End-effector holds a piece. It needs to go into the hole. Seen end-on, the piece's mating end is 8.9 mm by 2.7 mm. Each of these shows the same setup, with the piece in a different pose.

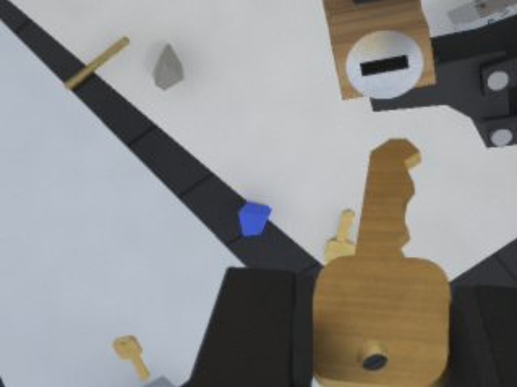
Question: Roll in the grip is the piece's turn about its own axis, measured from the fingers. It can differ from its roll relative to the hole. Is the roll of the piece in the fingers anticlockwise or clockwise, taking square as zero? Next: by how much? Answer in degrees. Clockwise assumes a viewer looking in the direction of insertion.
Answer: Anticlockwise, 17 degrees
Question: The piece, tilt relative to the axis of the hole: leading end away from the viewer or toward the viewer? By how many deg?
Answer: Toward, 11 degrees
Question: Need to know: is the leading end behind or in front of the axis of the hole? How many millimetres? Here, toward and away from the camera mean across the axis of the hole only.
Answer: Behind, 5 mm
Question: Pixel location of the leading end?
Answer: (399, 143)
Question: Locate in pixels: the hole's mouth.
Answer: (384, 65)
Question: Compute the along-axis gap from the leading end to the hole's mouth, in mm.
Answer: 20 mm

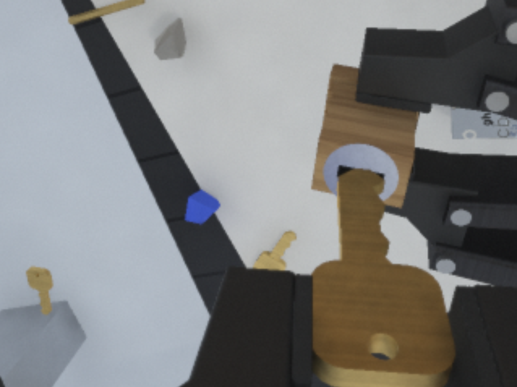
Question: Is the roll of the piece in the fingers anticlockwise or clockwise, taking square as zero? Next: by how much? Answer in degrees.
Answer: 0 degrees
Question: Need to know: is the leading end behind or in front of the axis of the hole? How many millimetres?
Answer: In front, 7 mm
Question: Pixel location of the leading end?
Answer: (361, 174)
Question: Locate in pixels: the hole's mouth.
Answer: (360, 175)
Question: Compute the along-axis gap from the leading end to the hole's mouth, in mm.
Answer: 9 mm

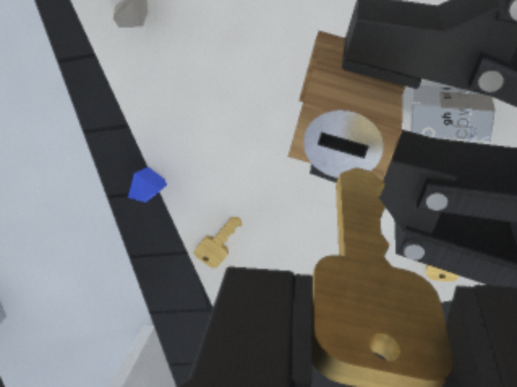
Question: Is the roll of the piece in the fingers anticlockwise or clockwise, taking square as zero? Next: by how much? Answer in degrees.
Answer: Clockwise, 11 degrees
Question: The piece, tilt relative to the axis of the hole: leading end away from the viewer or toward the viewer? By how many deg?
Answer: Toward, 1 degree
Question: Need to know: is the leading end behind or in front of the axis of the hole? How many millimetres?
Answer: Behind, 2 mm
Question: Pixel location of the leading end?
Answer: (361, 174)
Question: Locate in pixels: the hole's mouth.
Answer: (343, 145)
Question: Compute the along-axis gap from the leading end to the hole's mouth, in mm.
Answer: 5 mm

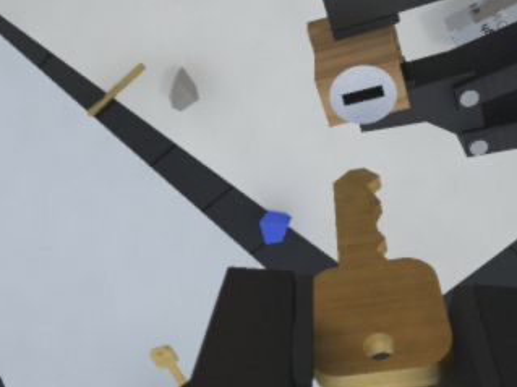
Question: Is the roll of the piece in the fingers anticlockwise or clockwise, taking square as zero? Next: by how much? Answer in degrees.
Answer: Anticlockwise, 16 degrees
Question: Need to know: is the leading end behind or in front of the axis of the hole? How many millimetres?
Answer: In front, 1 mm
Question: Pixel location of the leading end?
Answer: (357, 174)
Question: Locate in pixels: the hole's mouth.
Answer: (363, 95)
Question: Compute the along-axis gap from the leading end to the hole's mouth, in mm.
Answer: 30 mm

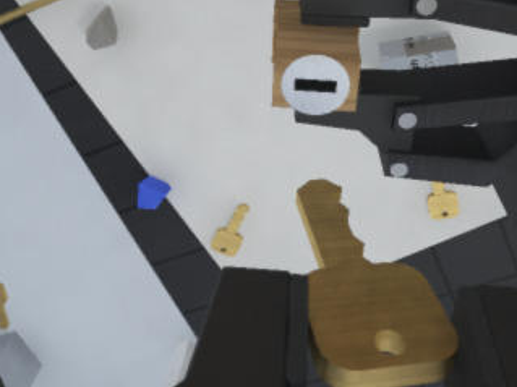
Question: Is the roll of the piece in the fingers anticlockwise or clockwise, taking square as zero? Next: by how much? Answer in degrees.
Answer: Anticlockwise, 1 degree
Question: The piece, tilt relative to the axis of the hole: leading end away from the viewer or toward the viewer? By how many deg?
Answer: Away, 3 degrees
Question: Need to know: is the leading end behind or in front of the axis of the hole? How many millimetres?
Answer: Behind, 5 mm
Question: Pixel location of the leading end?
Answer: (316, 185)
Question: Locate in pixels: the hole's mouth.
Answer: (315, 85)
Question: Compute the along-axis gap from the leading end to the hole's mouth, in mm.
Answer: 30 mm

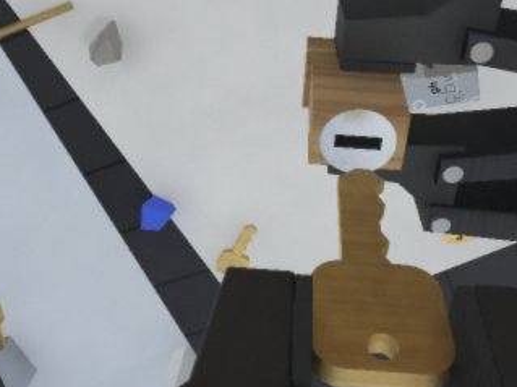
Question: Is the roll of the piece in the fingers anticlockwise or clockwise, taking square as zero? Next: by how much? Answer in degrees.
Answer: 0 degrees
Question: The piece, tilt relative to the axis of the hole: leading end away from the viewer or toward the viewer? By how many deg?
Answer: 0 degrees
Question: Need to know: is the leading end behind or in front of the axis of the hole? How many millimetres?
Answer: 0 mm
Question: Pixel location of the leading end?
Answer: (361, 174)
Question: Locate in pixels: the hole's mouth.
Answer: (358, 142)
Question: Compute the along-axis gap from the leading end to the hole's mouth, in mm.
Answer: 11 mm

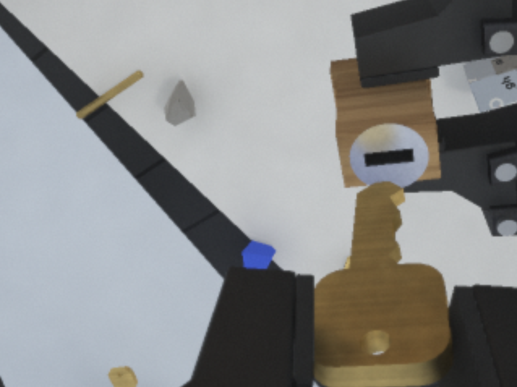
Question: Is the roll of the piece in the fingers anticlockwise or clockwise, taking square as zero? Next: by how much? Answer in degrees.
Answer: Anticlockwise, 17 degrees
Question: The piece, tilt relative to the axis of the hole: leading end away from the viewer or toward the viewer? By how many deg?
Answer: Away, 3 degrees
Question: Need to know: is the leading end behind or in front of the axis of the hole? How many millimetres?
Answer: Behind, 2 mm
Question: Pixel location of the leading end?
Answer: (383, 188)
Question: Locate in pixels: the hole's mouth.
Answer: (388, 157)
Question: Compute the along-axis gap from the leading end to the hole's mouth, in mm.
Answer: 7 mm

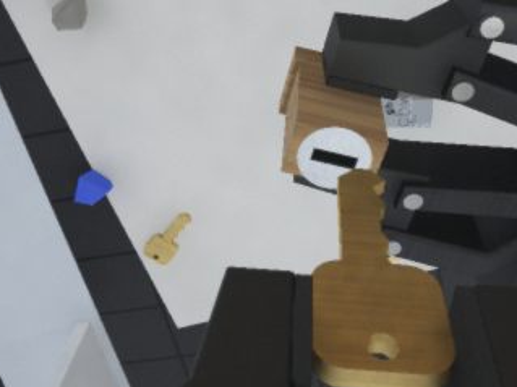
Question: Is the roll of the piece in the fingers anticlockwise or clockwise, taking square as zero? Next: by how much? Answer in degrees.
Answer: 0 degrees
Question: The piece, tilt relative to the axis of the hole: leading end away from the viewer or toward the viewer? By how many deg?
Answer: 0 degrees
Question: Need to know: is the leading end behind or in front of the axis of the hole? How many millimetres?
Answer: In front, 4 mm
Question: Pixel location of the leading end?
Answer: (361, 174)
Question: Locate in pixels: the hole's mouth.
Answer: (334, 158)
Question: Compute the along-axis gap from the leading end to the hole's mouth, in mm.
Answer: 11 mm
